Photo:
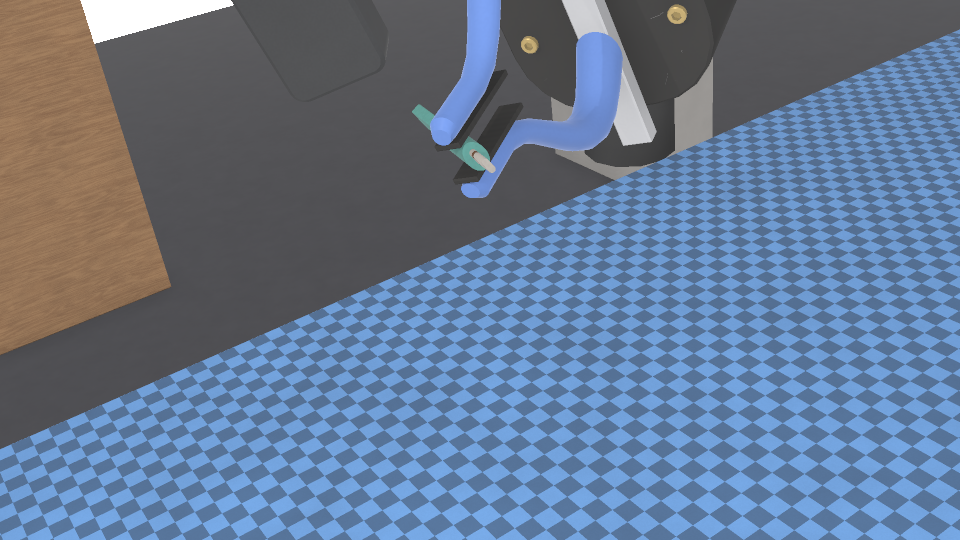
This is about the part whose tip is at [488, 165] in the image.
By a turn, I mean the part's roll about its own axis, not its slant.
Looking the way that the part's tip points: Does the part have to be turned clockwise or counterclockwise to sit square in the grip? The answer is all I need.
counterclockwise
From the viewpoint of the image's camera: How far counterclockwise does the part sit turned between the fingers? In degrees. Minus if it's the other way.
14
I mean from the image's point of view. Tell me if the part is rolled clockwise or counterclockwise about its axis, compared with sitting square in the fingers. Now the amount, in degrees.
14° counterclockwise
